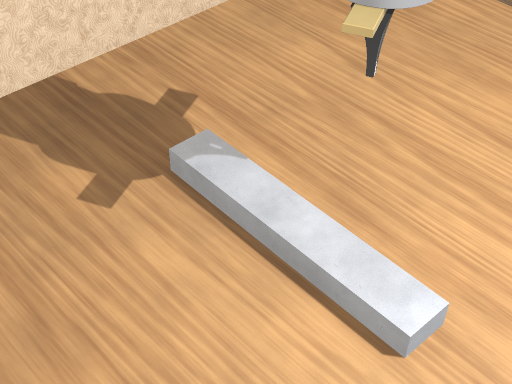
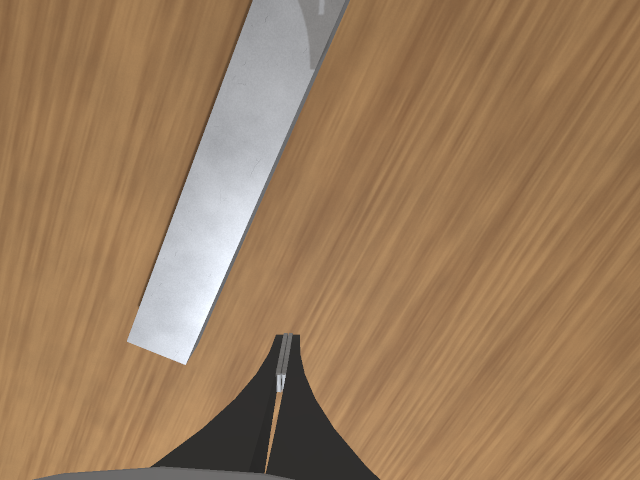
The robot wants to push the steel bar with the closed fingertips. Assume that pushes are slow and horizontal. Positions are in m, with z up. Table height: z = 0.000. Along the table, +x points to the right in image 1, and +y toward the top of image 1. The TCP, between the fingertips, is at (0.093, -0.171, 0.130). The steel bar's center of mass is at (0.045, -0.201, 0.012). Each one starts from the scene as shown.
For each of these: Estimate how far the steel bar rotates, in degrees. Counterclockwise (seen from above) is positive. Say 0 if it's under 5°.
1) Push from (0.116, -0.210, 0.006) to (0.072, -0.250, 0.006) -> -17
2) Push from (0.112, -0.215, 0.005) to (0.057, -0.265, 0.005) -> -25
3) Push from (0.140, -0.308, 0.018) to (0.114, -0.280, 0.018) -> 0
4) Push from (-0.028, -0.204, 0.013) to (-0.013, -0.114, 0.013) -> -14
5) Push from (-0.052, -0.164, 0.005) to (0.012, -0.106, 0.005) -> -24
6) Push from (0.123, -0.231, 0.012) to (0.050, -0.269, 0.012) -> -27
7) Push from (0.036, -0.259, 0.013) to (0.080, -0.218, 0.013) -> 17
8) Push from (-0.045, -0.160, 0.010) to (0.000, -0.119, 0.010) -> -18
